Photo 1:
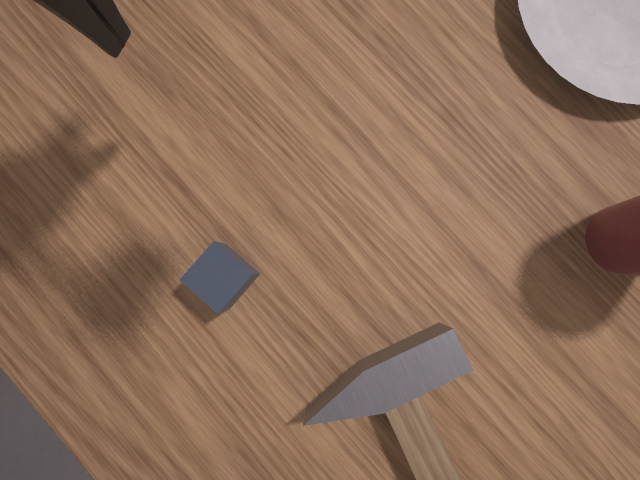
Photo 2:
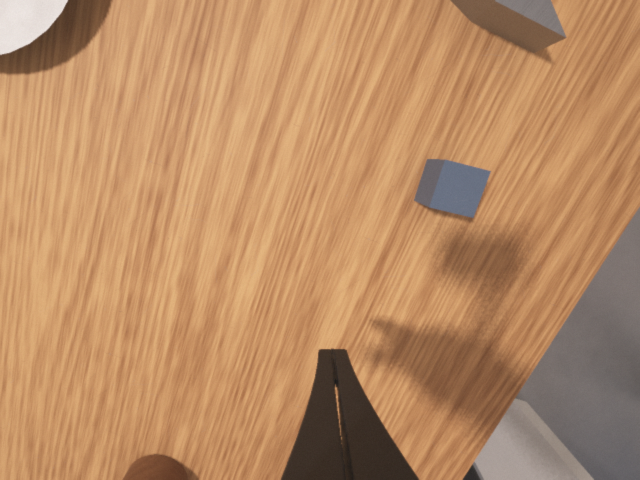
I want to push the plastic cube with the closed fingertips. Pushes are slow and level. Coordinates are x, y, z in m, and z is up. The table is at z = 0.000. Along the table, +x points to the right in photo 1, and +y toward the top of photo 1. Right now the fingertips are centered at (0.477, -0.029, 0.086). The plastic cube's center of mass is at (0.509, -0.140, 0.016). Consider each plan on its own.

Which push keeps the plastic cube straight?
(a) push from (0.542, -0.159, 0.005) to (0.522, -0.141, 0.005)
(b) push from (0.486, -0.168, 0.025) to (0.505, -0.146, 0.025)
(b)
